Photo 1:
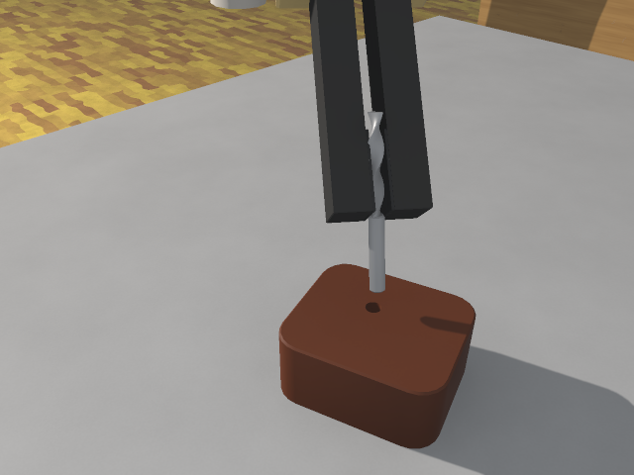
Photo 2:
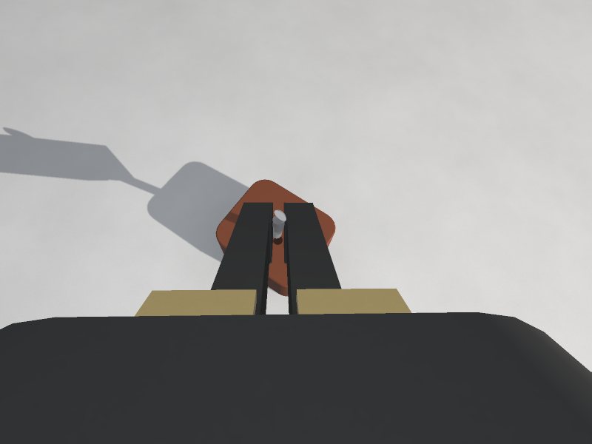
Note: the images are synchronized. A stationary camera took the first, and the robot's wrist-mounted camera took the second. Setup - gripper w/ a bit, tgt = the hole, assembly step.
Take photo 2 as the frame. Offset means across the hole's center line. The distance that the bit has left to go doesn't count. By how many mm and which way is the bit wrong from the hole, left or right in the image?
0.7 mm left
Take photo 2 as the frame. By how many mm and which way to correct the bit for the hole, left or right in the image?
0.7 mm right
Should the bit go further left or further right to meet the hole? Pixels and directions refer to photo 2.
right
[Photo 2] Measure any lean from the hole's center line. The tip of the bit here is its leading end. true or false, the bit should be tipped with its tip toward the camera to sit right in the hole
true
